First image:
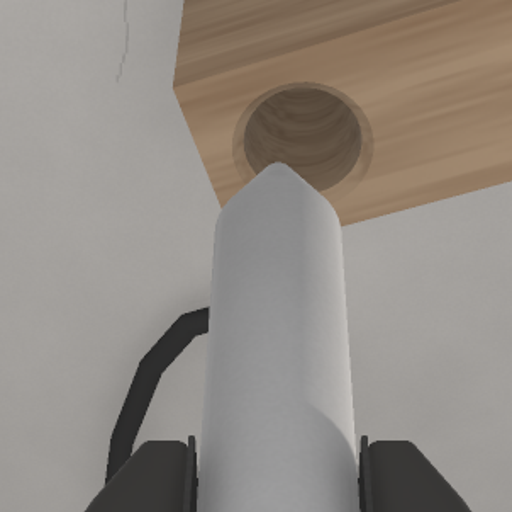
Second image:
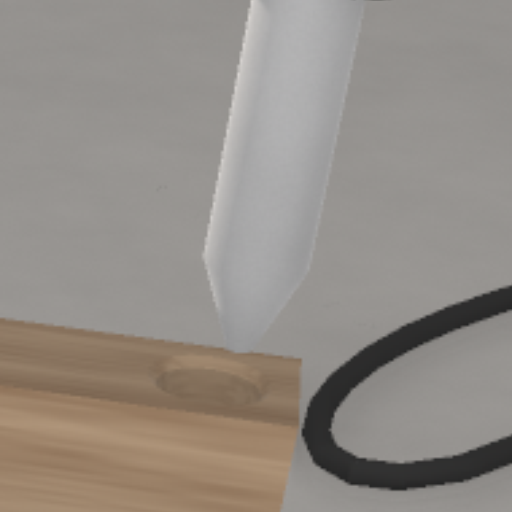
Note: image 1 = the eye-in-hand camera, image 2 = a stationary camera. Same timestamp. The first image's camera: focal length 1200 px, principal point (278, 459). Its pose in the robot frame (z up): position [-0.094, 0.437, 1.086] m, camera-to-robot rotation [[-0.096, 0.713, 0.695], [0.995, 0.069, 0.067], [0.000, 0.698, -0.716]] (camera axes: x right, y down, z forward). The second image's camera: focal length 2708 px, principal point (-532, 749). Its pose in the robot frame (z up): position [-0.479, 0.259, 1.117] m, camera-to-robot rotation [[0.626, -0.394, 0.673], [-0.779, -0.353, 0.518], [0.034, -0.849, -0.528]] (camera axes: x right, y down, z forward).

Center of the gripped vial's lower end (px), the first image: (278, 175)
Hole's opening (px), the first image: (302, 148)
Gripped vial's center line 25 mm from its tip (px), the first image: (278, 260)
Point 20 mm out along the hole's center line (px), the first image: (304, 211)
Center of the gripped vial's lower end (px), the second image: (239, 348)
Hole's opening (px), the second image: (210, 379)
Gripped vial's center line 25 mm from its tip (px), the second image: (262, 229)
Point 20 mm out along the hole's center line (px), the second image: (227, 287)
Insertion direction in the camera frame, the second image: [-0.03, 0.85, 0.53]
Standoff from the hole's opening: 7.8 mm
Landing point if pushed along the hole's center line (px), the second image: (231, 384)
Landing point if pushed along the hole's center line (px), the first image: (278, 152)

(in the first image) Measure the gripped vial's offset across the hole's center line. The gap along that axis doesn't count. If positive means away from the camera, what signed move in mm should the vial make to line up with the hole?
-0.6 mm

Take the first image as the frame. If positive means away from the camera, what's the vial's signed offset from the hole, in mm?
+0.6 mm

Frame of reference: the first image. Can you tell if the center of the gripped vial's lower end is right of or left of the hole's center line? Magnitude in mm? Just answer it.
4.4 mm left
